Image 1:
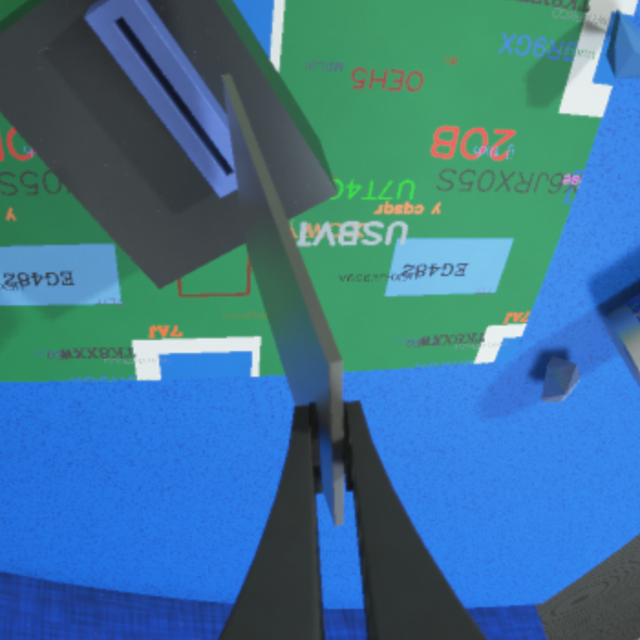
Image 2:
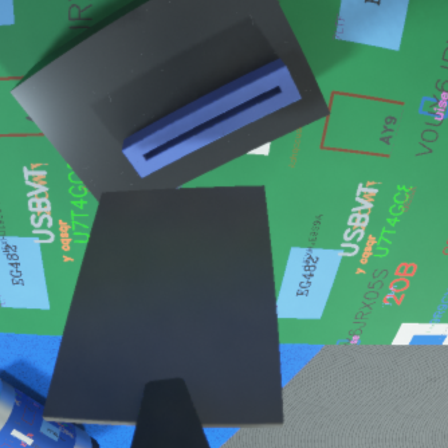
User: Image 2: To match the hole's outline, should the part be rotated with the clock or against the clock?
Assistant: against
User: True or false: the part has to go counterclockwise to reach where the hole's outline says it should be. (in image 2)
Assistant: True.
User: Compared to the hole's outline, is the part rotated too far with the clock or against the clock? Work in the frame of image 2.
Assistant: with
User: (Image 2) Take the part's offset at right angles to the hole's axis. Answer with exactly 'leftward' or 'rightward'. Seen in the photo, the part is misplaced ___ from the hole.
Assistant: leftward
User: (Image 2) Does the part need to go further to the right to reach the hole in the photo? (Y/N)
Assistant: Y
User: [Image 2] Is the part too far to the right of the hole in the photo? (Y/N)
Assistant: N
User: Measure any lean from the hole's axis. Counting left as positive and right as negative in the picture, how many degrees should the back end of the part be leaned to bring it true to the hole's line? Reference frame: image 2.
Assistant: -5°
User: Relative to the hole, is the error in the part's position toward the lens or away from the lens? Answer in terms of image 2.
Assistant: Away from the lens
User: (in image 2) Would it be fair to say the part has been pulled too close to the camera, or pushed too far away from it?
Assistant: pushed
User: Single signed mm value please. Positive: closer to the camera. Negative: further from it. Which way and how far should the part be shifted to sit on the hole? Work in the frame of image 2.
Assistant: 16.8
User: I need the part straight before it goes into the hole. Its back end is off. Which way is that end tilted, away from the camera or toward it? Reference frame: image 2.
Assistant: Away from the camera.
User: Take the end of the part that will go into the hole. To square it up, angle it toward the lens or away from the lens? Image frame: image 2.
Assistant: Away from the lens
